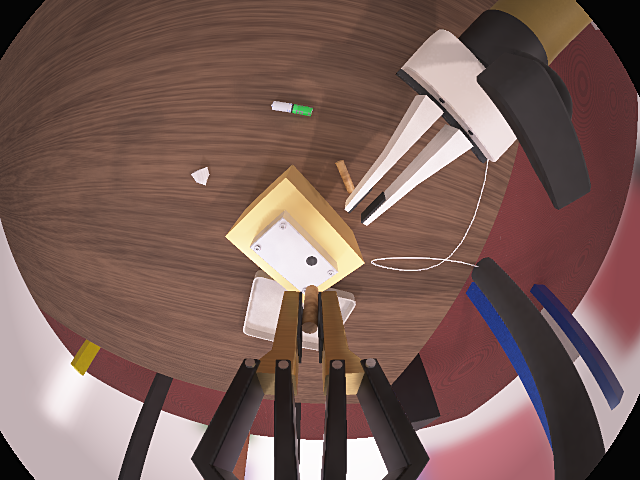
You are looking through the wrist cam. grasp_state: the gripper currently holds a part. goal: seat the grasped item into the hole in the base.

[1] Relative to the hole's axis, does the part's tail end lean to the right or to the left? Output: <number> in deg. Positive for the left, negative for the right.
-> 2

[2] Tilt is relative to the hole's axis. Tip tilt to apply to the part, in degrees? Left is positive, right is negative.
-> +2°

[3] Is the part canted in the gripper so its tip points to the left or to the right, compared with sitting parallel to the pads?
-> Right

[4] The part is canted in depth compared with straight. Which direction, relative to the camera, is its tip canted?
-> Away from the camera

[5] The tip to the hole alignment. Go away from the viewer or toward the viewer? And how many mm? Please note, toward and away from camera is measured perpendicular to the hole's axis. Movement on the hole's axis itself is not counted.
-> 3.4 mm away

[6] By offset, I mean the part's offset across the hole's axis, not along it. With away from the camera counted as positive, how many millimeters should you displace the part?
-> 3.4 mm

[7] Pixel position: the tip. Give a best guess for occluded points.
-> (311, 290)

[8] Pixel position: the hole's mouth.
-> (311, 261)

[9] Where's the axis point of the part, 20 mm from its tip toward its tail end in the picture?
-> (310, 307)

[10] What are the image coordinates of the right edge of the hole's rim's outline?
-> (317, 260)

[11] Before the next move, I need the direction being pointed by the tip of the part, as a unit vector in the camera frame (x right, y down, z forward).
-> [0.04, -0.39, 0.92]

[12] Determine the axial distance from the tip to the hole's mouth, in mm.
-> 45.1

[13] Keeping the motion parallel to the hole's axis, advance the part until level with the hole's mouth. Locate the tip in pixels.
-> (311, 257)

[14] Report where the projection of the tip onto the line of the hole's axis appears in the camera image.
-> (312, 294)

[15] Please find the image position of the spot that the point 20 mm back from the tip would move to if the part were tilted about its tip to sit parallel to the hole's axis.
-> (312, 309)
